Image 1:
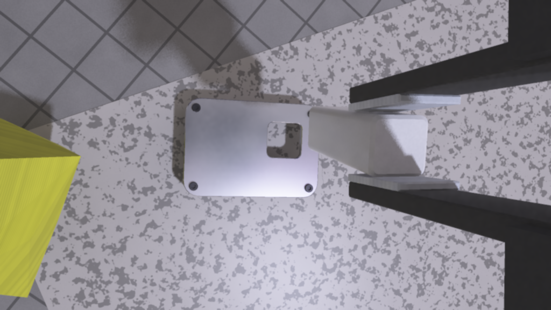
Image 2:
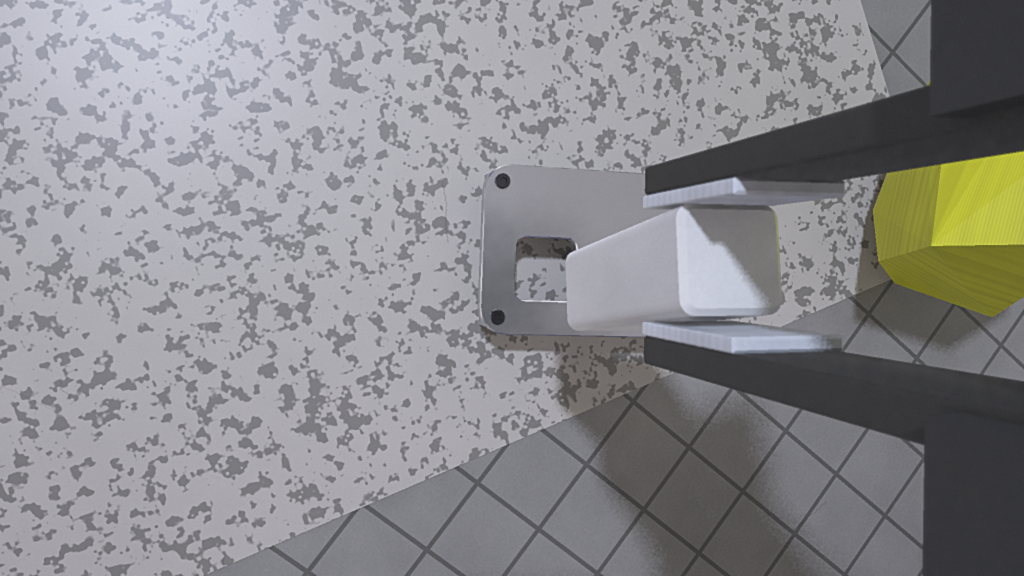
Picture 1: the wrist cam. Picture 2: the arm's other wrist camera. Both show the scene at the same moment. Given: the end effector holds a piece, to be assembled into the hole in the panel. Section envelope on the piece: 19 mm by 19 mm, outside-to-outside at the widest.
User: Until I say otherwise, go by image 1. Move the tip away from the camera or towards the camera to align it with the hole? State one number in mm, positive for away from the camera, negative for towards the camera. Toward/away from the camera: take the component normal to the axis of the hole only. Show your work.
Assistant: Image 1: tip at (328, 128), hole at (284, 140)
Image 2: tip at (602, 291), hole at (545, 269)
Let g be the gap along the axis, d the offset away from image 1's camera, and s the offset downward in image 1
s ≈ -4.8 mm
In image 1 it looks 19.2 mm out along the axis: 0.25 g + 0.97 d + 0.03 s = 19.2
In image 2 it looks 13.7 mm out along the axis: 0.27 g - 0.96 d - 0.07 s = 13.7
Solving: g = 62.8 mm, d = 3.7 mm
Answer: -3.7
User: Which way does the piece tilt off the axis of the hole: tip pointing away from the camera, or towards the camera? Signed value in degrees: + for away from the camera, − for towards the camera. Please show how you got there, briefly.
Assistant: If it were straight, the piece would be seen about 20° from end-on
It's seen about 20° from end-on
Its back end leans 20 - 20 = 0°
Answer: 0
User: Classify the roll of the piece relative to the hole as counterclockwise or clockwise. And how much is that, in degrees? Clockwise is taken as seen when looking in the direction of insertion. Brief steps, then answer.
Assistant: Across its tip, its midline runs from (328, 147) to (329, 109)
Matched to the hole, that would run from (327, 147) to (330, 109)
So it's rolled about 2° counterclockwise
Answer: 2° counterclockwise
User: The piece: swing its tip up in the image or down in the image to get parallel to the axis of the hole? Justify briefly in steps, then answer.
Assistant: Tip at (328, 128)
50 mm back along its center line: (380, 141)
If it were straight, that would be at (381, 123)
The difference has a component of 17.5 px down in the image
At about 3.05 px/mm, that's 17.5 / 3.05 = 5.7 mm
Its back end leans asin(5.7 / 50) = 7° that way, so its tip points up in the image
Answer: down
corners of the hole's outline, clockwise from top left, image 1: (268, 121), (302, 123), (300, 158), (266, 157)
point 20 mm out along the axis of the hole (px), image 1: (294, 140)
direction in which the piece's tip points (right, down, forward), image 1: [-0.23, -0.14, 0.96]
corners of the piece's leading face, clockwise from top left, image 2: (568, 256), (633, 257), (636, 325), (570, 326)
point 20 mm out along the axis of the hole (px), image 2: (564, 269)
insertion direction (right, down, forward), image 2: [-0.23, -0.03, 0.97]
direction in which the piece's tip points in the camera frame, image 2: [-0.24, 0.09, 0.97]
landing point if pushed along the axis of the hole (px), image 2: (535, 285)
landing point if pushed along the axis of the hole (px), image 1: (290, 131)
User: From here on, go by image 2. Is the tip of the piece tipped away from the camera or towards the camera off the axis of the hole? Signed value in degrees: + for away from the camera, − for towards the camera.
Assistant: 0
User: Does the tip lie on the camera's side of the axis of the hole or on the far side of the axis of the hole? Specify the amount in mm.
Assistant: 3.2 mm to the camera's side
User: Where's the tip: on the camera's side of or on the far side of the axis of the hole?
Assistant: camera's side
